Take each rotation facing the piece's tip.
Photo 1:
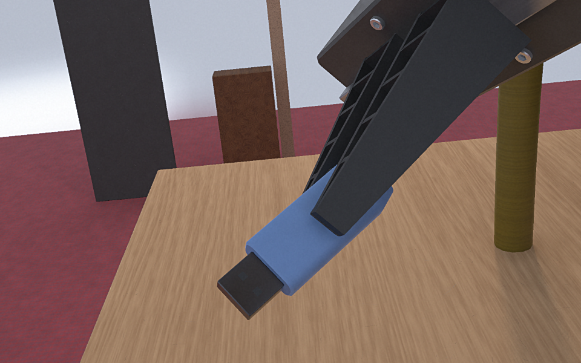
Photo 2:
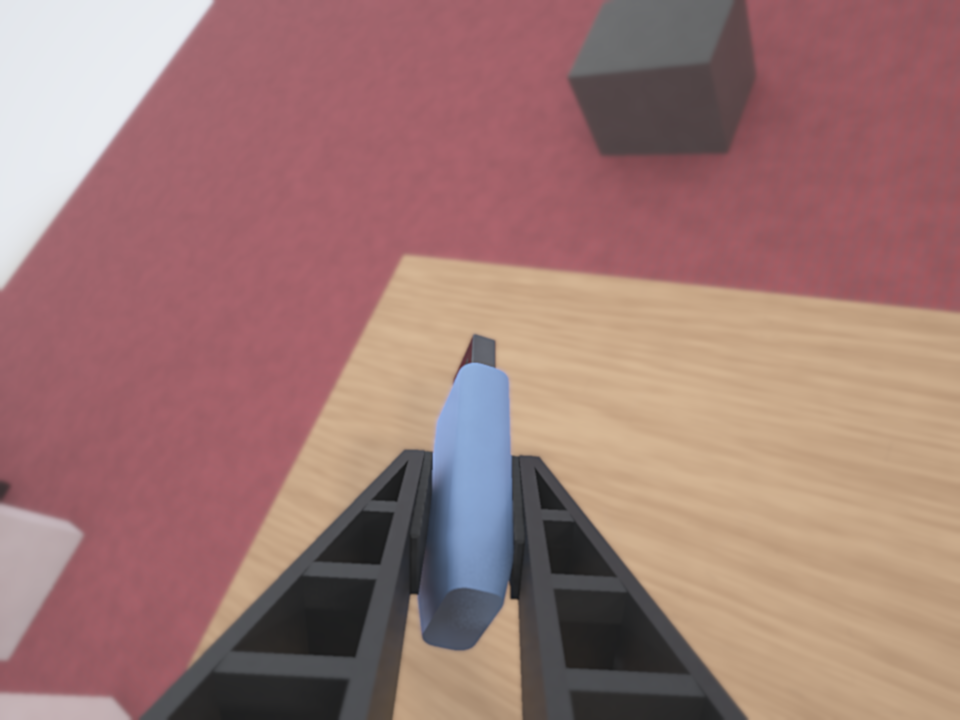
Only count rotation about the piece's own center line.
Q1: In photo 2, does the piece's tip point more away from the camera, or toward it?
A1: Away

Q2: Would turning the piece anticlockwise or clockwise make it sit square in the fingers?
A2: Clockwise

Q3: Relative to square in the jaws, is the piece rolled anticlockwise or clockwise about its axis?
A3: Anticlockwise
